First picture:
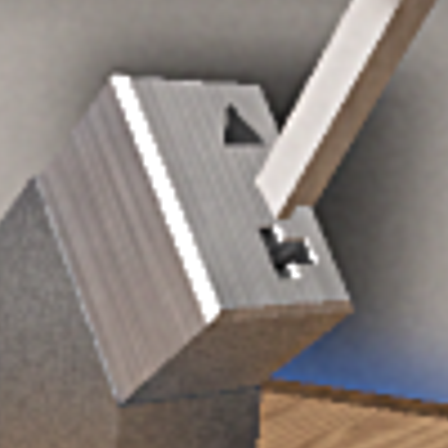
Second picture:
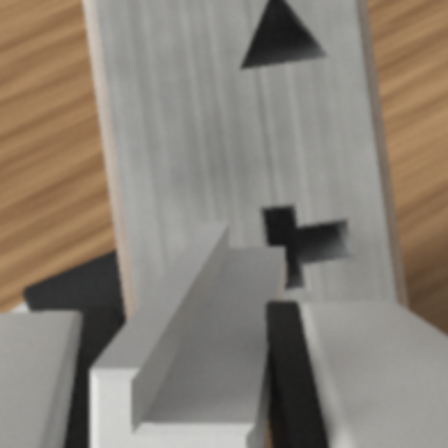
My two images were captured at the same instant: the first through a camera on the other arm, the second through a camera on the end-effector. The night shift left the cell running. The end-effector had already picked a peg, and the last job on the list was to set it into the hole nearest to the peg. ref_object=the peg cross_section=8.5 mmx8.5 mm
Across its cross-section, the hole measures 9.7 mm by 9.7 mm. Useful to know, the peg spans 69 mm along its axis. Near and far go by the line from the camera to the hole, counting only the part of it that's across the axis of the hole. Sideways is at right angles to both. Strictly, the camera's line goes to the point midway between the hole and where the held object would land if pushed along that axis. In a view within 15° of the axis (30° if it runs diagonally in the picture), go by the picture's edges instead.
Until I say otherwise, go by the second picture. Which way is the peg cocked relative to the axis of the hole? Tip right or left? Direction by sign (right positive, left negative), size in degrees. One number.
4
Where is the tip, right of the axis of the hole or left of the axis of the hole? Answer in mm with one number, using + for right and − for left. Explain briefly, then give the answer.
Tip at (245, 262), hole at (309, 246)
Gap along the axis ≈ 10.7 mm
Pushed straight in, it lands at (237, 231)
Its miss has a component of 62.9 px left
Scale that way ≈ 8.59 px/mm
Offset = 62.9 / 8.59 = 7.3 mm
Final answer: -7.3
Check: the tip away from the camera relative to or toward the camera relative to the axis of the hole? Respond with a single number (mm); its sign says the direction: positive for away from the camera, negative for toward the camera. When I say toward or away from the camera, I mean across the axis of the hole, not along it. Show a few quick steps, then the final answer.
The second picture: tip at (245, 262), hole at (309, 246)
The first picture: tip at (286, 202), hole at (290, 251)
Let g be the gap along the axis, d the offset away from the second picture's camera, and s the offset to the right in the second picture
s ≈ -7.3 mm
In the second picture it looks -1.2 mm out along the axis: 0.33 g + 0.94 d + 0.07 s = -1.2
In the first picture it looks 4.7 mm out along the axis: 0.78 g - 0.18 d + 0.6 s = 4.7
Solving: g = 10.6 mm, d = -4.5 mm
Final answer: -4.5
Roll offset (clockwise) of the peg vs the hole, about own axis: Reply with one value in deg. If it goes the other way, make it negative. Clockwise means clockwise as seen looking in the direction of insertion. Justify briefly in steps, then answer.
Across its tip, its midline runs from (210, 262) to (281, 261)
Matched to the hole, that would run from (211, 266) to (280, 258)
So it's rolled about 6° clockwise
Final answer: 6
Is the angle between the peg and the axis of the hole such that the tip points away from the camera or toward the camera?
Away
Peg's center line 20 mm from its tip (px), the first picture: (341, 105)
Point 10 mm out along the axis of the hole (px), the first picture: (325, 219)
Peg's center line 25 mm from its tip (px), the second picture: (230, 304)
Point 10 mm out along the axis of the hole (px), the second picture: (322, 276)
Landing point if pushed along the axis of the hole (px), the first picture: (249, 237)
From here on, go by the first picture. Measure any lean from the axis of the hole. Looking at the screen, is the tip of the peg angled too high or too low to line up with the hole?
Too low
